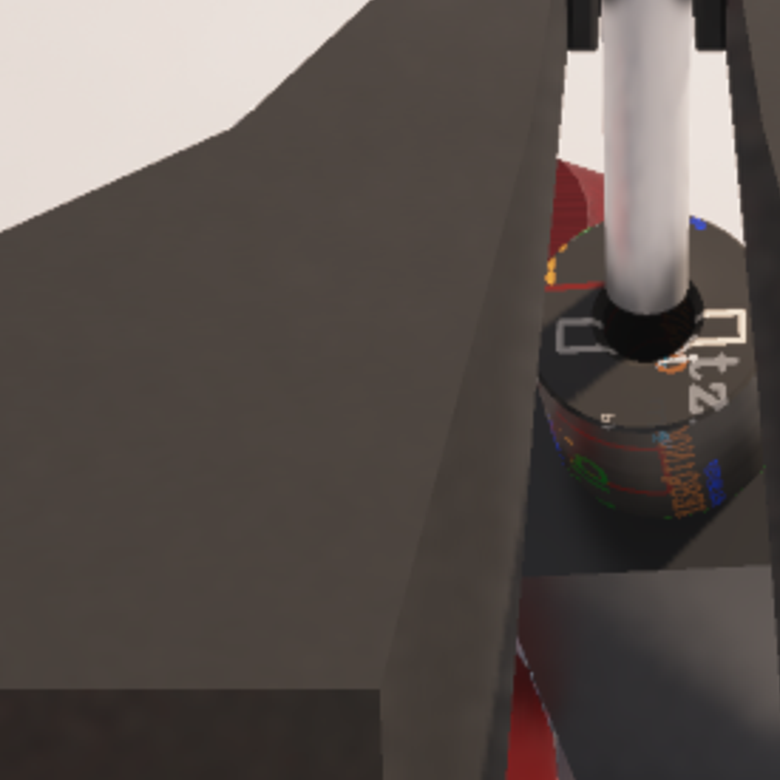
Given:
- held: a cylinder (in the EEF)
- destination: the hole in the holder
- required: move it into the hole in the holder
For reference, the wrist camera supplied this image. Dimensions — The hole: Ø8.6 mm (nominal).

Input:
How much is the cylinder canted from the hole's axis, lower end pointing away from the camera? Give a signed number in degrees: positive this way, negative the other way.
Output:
-13

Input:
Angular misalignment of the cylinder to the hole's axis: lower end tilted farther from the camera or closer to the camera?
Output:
Closer

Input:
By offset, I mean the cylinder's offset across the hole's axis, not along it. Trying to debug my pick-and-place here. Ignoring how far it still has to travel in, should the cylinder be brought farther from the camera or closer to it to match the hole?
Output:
Closer

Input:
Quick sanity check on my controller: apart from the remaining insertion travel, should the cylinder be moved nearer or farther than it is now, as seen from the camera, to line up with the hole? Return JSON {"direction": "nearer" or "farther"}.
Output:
{"direction": "nearer"}

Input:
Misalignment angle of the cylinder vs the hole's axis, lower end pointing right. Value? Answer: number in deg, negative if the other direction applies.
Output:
-9

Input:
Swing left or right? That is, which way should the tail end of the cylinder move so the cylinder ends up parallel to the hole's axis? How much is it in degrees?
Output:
9 degrees left
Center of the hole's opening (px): (647, 315)
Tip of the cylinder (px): (646, 284)
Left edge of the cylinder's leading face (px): (606, 288)
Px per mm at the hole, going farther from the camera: 9.7
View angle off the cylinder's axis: 45 degrees
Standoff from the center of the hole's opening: 1.2 mm
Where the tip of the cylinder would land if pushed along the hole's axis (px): (648, 291)
